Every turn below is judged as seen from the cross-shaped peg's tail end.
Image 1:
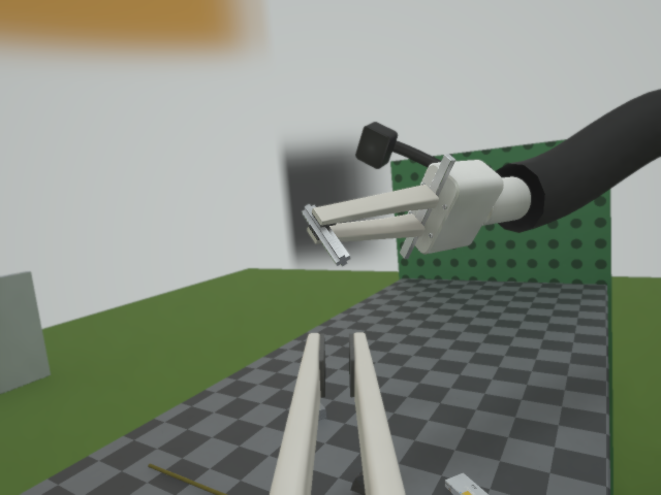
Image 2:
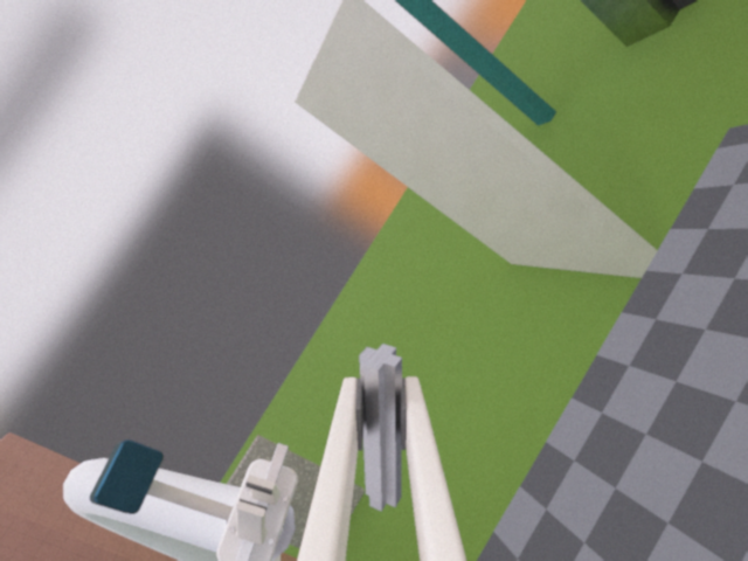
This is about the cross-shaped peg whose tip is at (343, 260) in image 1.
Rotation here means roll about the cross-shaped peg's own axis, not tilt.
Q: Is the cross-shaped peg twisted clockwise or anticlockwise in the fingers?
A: clockwise
